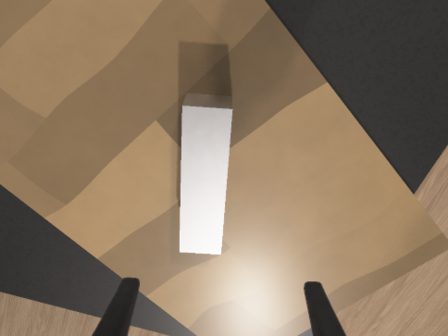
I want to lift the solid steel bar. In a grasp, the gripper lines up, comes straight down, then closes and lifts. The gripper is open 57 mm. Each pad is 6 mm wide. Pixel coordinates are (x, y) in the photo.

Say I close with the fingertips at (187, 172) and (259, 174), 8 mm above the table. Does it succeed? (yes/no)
no
